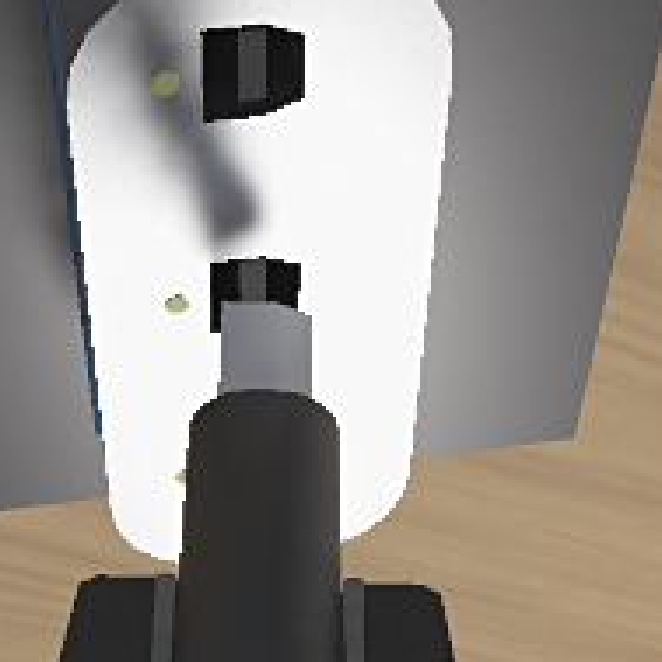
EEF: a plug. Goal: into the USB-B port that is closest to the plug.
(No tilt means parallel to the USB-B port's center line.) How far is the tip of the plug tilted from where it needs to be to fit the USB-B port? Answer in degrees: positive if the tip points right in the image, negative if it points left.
+10°
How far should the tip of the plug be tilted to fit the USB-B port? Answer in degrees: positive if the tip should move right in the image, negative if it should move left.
-10°
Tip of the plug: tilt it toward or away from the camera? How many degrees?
Toward, 2°
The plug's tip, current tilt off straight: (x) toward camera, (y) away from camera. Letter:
y
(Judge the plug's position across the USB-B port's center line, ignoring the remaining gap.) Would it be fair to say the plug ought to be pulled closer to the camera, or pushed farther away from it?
pushed
